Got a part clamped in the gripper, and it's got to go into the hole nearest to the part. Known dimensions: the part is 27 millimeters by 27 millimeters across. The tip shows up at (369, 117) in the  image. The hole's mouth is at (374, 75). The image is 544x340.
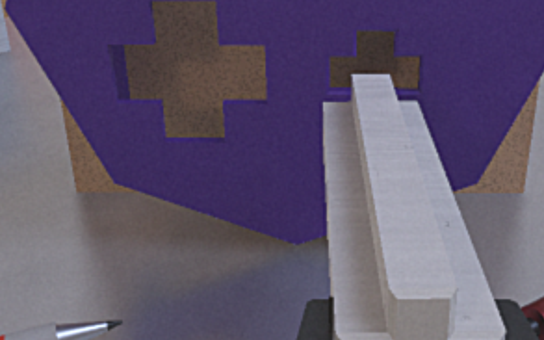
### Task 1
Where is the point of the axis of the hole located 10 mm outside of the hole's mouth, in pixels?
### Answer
(376, 88)

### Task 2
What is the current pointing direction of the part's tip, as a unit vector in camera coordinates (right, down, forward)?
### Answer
[-0.02, -0.38, 0.93]

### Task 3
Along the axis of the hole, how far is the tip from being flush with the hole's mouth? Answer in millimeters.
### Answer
18.6 mm

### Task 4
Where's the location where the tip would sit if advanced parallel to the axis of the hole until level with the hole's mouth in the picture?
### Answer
(366, 90)

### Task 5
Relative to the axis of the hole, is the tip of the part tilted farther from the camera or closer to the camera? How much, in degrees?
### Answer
5 degrees farther

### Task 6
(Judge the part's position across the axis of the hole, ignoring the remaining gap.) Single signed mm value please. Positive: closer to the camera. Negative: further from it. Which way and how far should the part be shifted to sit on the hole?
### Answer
4.9

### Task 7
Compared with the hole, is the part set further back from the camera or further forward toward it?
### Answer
Further back

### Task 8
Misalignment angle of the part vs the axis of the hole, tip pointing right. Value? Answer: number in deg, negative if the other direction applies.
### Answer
-2

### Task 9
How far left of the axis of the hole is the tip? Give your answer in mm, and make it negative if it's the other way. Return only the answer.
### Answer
3.2
